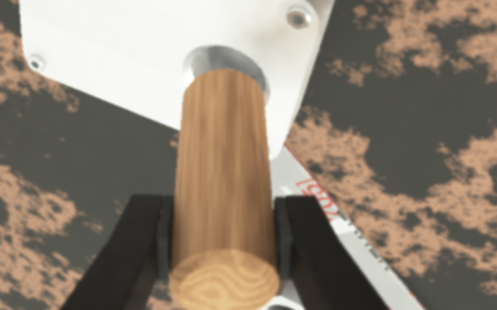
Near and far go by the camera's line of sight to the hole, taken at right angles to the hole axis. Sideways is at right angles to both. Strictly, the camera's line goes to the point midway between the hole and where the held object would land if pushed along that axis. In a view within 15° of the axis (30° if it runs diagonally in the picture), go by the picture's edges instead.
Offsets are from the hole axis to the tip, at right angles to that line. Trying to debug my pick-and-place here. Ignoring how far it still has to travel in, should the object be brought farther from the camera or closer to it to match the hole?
Farther

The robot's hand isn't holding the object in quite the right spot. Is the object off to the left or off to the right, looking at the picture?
It's off to the right.

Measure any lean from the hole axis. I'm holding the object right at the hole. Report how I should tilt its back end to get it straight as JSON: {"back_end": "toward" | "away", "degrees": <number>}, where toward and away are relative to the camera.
{"back_end": "away", "degrees": 15}

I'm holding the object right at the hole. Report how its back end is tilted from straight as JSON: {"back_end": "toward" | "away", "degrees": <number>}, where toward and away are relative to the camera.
{"back_end": "toward", "degrees": 15}

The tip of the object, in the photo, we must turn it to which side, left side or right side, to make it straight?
right

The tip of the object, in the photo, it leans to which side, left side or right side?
left
